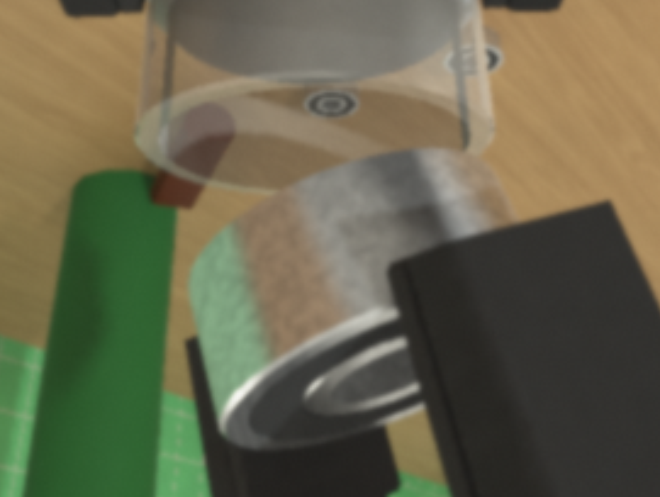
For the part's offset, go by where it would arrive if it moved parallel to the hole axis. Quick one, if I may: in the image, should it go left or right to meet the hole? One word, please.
left

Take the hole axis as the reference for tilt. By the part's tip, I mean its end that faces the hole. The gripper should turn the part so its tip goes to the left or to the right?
So the tip goes to the right.

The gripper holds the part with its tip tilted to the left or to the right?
The tip is tilted to the left.

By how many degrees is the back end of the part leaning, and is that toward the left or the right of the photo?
18°, toward the right.

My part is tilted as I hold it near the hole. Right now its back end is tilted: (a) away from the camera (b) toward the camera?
b
